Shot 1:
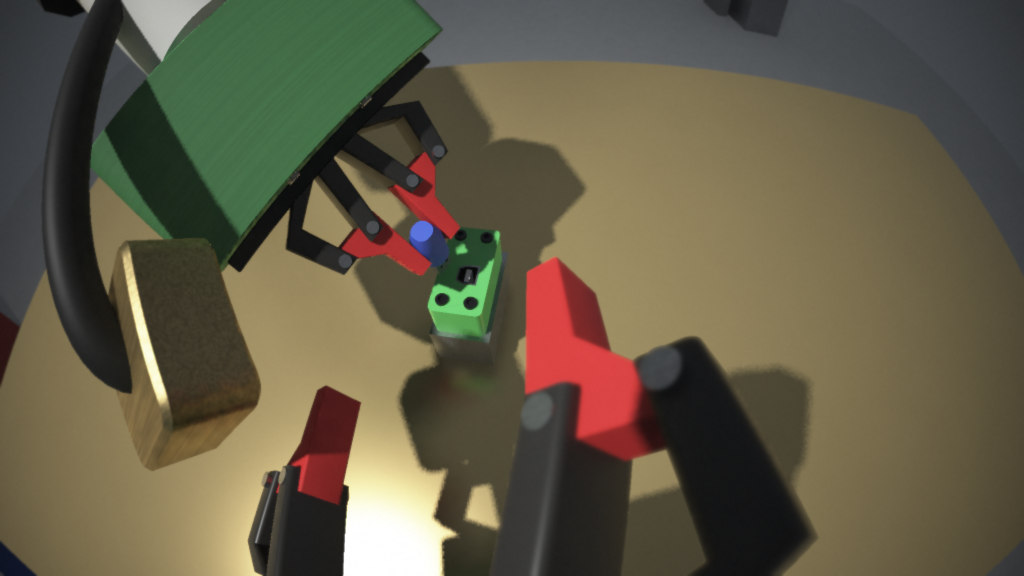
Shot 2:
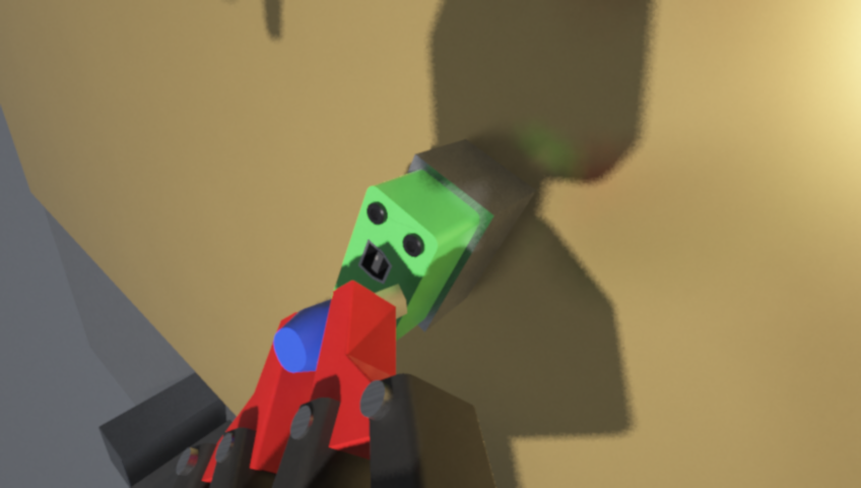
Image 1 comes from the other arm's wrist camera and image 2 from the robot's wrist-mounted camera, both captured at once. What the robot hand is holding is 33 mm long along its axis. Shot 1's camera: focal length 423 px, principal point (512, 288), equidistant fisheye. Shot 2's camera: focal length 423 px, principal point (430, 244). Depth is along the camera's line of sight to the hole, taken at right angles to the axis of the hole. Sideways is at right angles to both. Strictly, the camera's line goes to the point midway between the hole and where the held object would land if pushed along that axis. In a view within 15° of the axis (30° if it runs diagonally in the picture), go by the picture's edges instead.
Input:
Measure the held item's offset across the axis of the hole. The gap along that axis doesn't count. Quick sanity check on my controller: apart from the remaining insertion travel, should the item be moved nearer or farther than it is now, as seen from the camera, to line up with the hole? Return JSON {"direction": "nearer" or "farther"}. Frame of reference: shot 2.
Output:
{"direction": "farther"}
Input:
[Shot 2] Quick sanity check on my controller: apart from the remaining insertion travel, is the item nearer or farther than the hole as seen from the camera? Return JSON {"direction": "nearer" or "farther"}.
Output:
{"direction": "nearer"}
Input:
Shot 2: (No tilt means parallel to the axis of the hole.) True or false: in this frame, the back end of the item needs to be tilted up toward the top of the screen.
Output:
False
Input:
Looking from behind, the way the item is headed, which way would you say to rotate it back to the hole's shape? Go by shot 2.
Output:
Counterclockwise.
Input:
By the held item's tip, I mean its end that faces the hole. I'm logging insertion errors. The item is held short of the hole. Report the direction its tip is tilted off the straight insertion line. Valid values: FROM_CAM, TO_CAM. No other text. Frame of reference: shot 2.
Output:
FROM_CAM
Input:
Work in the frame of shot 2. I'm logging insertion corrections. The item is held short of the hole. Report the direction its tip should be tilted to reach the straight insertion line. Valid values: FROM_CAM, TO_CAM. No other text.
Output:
TO_CAM
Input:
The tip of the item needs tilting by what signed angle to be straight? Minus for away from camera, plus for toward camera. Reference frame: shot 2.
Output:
+12.4°
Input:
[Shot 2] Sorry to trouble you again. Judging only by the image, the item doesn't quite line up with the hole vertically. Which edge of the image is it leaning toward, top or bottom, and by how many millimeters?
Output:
Bottom, 11.0 mm
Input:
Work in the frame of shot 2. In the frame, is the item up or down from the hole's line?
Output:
It's down from the line in the frame.
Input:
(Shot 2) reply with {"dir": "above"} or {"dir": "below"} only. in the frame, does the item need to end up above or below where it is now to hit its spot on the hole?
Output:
{"dir": "above"}
